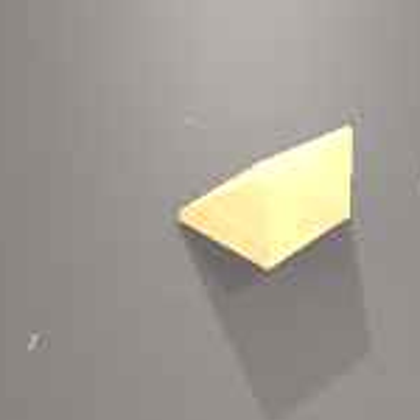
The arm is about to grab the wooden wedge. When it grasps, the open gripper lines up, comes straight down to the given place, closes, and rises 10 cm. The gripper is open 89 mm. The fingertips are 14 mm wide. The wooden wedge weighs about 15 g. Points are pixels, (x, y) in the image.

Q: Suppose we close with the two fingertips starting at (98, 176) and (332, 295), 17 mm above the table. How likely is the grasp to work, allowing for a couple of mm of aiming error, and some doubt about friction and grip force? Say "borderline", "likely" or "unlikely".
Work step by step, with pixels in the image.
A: Way in: clear.
Between the pads: nothing. They close 7 mm to the side of it.
Answer: unlikely
